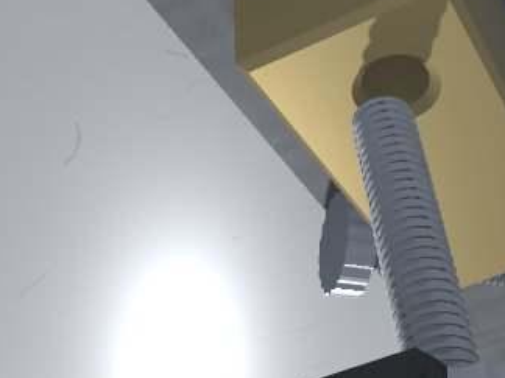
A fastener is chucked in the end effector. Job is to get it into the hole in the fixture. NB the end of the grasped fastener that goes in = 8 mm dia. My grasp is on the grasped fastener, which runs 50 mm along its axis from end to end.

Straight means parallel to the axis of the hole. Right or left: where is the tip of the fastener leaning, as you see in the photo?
left

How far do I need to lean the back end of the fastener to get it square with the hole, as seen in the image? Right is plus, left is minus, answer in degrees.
-4°

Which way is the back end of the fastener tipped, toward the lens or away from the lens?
Toward the lens

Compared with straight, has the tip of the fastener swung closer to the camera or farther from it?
farther

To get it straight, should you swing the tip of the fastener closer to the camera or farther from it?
closer

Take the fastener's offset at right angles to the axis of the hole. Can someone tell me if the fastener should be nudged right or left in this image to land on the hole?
It should be nudged right.

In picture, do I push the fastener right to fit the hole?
Yes

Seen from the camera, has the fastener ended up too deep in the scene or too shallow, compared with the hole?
Too deep

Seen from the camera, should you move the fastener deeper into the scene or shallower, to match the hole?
Shallower

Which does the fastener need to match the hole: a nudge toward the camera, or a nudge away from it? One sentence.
It needs a nudge toward the camera.
